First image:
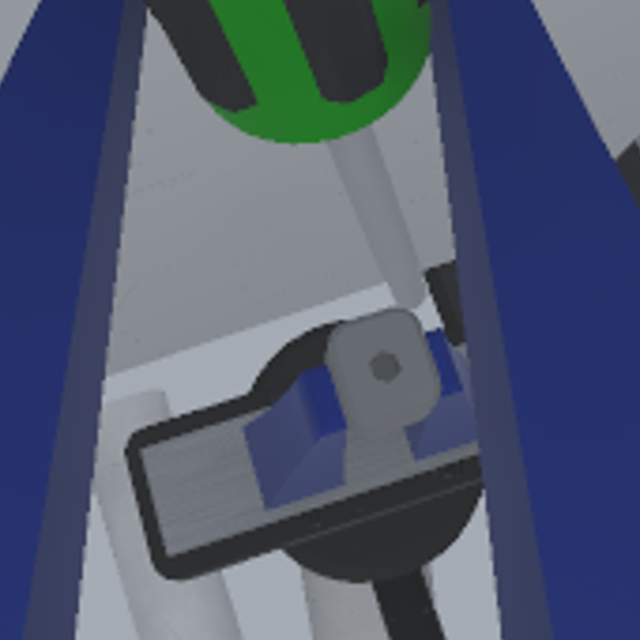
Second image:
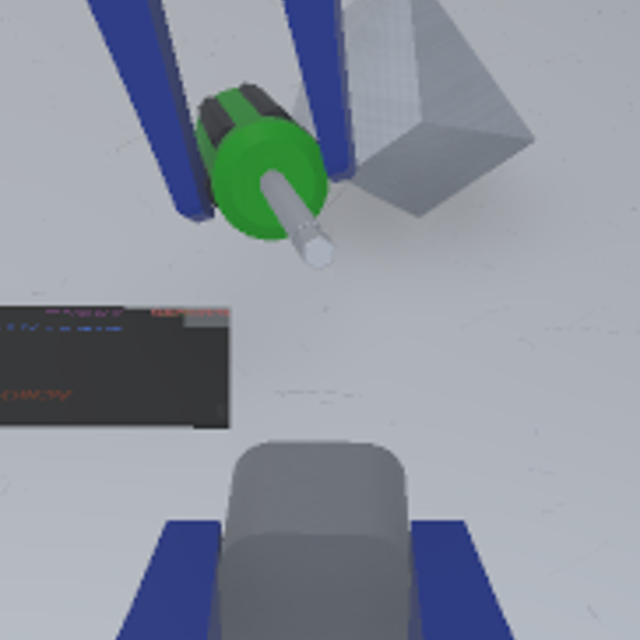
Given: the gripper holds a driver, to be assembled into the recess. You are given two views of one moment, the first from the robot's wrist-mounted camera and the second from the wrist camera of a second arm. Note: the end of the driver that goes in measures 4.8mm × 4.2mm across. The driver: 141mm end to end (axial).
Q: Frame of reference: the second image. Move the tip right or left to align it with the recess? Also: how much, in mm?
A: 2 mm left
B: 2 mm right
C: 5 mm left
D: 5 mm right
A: B
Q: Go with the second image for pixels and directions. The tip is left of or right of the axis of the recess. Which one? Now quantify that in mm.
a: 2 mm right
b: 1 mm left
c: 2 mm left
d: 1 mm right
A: c
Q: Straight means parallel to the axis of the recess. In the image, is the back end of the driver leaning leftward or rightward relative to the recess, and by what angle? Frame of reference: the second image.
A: Leftward, 9°
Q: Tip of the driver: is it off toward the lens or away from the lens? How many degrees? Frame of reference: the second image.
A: Toward the lens, 12°
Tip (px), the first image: [409, 293]
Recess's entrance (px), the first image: [385, 366]
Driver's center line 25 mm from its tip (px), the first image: [380, 216]
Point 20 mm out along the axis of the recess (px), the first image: [394, 346]
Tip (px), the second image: [319, 254]
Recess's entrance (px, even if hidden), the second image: [318, 513]
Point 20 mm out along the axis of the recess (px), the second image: [323, 410]
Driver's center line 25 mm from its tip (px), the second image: [298, 221]
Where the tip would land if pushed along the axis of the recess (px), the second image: [301, 512]
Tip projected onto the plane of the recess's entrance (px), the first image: [376, 369]
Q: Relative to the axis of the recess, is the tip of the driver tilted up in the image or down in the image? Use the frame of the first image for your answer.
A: Down
